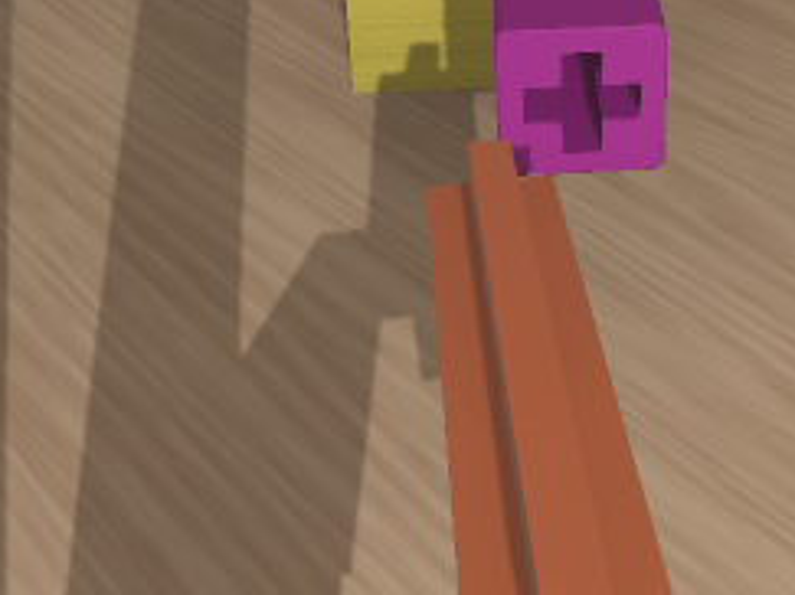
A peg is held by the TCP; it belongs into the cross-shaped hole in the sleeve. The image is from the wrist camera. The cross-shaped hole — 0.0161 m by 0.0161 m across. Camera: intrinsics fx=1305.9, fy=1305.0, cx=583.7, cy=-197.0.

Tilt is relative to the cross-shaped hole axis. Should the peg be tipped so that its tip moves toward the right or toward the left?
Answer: Its tip should move toward the right.
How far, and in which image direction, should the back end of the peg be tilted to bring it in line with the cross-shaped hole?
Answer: 5° to the left
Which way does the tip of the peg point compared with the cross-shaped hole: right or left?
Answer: Left
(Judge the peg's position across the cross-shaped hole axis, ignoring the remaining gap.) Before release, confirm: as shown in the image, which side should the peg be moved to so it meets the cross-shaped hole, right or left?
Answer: Right
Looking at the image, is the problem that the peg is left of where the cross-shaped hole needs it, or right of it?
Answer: It's left of it.
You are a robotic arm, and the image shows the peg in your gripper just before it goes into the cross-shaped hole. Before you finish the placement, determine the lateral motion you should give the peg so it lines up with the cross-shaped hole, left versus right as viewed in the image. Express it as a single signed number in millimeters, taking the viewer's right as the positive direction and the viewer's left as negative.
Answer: +12.6 mm
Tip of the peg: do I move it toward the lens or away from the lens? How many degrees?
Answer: Toward the lens, 10°
